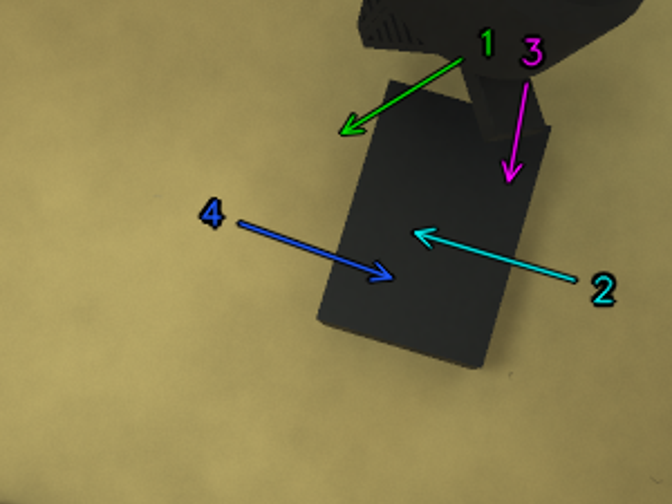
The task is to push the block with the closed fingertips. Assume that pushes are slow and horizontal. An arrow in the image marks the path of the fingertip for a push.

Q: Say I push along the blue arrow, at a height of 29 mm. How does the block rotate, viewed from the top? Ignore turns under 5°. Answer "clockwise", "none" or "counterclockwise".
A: counterclockwise
